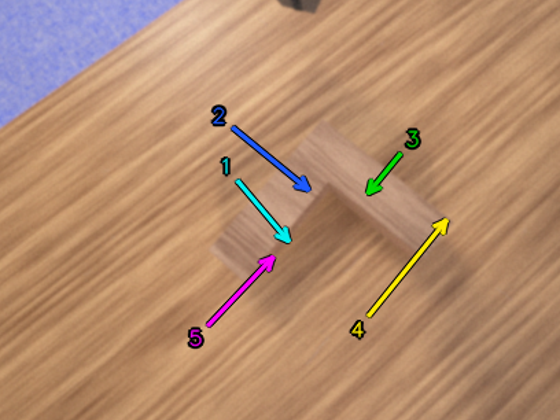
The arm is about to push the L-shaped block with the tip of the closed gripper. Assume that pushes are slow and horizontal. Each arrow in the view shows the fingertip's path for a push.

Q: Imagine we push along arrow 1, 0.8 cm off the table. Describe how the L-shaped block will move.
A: It slides, and turns counterclockwise by about 35° (seen from above).
